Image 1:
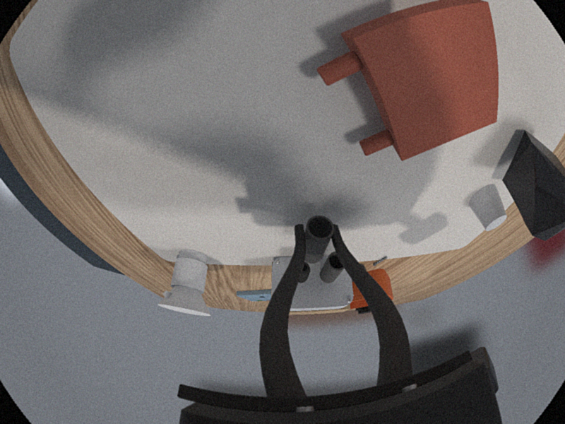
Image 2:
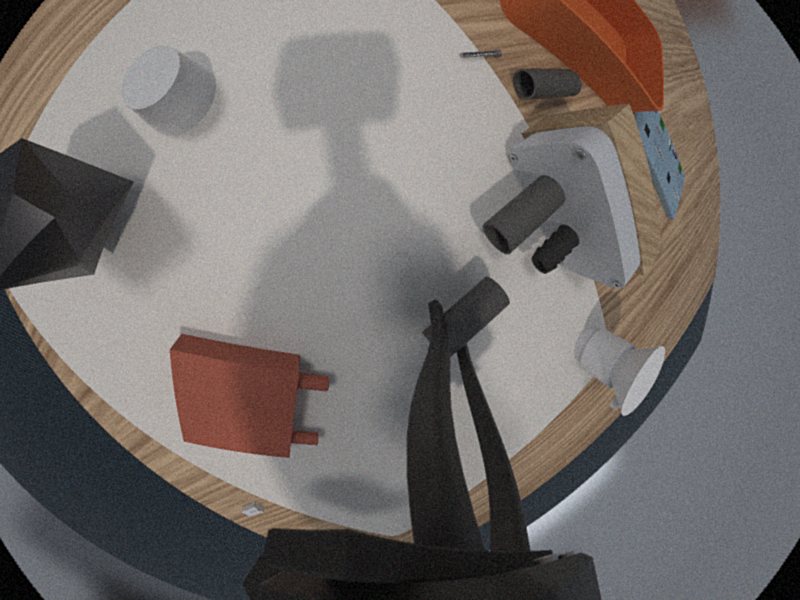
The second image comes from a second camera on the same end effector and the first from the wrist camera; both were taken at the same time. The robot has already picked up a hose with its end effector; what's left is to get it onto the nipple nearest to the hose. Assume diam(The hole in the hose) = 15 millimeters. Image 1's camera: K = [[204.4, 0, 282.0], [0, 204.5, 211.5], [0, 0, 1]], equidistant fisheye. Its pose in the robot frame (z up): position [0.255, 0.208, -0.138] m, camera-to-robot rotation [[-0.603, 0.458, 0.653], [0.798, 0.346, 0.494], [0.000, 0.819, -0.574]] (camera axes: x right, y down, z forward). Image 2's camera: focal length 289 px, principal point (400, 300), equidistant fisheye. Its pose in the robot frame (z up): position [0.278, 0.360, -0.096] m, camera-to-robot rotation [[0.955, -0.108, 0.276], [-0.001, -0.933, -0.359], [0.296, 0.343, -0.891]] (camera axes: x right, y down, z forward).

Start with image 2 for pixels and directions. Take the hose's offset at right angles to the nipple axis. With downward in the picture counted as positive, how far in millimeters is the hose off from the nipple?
-5 mm
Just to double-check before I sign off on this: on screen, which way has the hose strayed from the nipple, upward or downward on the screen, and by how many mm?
Upward, 5 mm
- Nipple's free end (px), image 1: (303, 267)
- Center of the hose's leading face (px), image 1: (311, 253)
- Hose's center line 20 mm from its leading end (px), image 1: (315, 242)
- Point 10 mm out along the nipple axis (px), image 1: (304, 263)
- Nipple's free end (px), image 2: (539, 265)
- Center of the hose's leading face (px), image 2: (497, 290)
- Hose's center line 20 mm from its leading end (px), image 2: (467, 317)
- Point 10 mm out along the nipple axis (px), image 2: (526, 277)
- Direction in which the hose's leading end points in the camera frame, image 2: [0.76, -0.65, 0.01]
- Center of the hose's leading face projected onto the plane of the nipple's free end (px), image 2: (532, 256)
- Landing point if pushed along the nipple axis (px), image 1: (308, 264)
